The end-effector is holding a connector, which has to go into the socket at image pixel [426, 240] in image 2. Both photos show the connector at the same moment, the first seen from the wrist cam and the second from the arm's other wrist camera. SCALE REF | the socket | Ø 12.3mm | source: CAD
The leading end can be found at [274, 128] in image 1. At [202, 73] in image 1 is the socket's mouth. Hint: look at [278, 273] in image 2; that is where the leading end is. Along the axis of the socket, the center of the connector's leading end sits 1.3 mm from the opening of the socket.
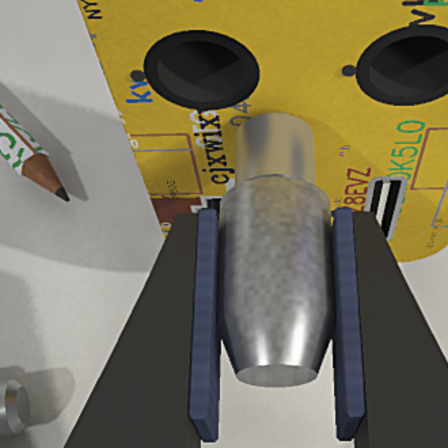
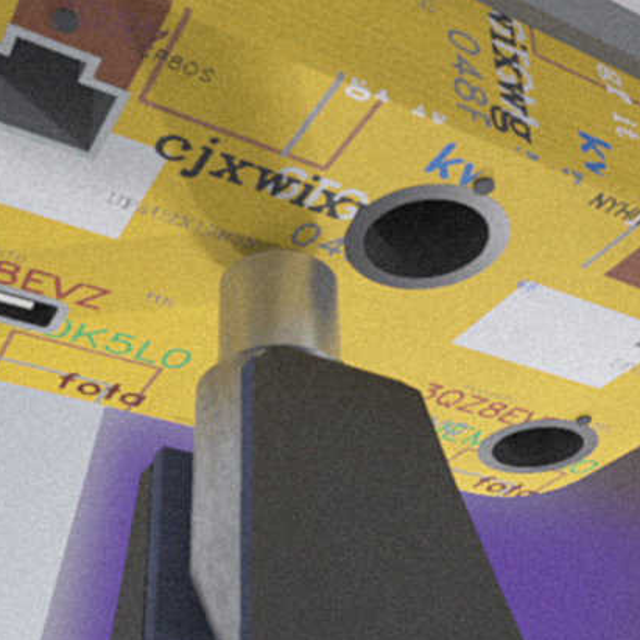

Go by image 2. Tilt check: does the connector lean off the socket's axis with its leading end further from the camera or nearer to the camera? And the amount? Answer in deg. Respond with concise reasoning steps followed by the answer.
If it were straight, the connector would be seen about 53° from end-on
It's seen about 53° from end-on
Its rear end leans 53 - 53 = 0°
=> 0°
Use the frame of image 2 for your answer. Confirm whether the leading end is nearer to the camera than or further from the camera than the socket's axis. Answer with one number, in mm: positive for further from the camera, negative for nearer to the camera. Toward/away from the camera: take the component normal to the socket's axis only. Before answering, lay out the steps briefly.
Image 2: leading end at [278, 273], socket at [426, 240]
Image 1: leading end at [274, 128], socket at [202, 73]
Let g be the gap along the axis, d the offset away from image 2's camera, and s the offset to the right in image 2
s ≈ -14.6 mm
In image 2 it looks 1.4 mm out along the axis: 0.79 g + 0.61 d + 0.05 s = 1.4
In image 1 it looks 7.2 mm out along the axis: 0.75 g - 0.45 d - 0.49 s = 7.2
Solving: g = 1.2 mm, d = 1.9 mm
=> +1.9
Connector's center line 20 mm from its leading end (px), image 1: [275, 244]
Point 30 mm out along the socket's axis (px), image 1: [191, 267]
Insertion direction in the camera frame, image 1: [-0.01, -0.89, 0.45]
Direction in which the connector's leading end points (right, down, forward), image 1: [-0.01, -0.89, 0.45]
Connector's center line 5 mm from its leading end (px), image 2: [279, 314]
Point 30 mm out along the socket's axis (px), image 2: [452, 523]
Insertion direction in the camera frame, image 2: [-0.01, -0.89, 0.45]
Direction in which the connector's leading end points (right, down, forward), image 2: [-0.01, -0.89, 0.45]
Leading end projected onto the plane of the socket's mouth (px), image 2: [278, 262]
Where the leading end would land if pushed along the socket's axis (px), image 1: [274, 121]
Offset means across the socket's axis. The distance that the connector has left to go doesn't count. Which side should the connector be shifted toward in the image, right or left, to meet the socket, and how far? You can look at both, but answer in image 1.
Left, 10.7 mm
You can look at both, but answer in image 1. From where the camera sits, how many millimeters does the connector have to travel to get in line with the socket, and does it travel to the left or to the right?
10.7 mm, to the left
